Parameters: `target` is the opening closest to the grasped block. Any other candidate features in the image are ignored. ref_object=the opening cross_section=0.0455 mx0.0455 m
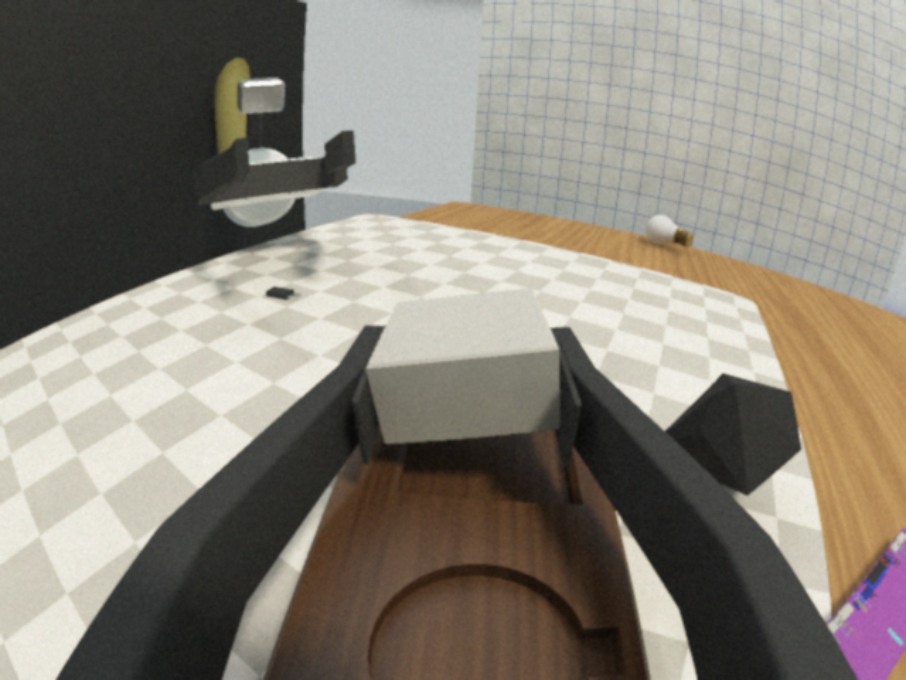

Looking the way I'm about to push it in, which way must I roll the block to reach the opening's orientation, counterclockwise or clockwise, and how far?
Clockwise, 2°.

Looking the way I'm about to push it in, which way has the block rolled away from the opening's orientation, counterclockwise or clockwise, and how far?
Counterclockwise, 2°.

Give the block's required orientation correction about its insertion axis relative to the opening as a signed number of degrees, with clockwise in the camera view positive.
2°

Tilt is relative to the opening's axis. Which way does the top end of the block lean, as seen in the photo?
Left

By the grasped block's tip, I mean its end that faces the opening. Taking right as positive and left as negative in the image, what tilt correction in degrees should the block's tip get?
-11°

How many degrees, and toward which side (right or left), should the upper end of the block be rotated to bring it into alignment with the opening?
11° to the right

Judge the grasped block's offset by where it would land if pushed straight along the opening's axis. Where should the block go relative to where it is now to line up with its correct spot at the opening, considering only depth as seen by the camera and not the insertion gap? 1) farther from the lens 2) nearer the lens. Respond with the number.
2

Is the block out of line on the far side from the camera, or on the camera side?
On the far side from the camera, 5.0 mm.

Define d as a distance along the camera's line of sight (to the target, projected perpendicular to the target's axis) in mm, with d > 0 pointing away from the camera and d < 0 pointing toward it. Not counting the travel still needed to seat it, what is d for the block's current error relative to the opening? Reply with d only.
5.0

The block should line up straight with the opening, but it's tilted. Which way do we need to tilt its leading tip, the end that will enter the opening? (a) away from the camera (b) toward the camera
a

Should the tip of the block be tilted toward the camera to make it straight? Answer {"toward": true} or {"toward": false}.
{"toward": false}

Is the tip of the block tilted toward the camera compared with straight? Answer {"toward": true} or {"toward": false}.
{"toward": true}

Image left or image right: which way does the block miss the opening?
Image left

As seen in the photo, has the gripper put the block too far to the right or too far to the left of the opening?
It has put it too far to the left.

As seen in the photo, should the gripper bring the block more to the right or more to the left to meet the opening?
It should bring it more to the right.
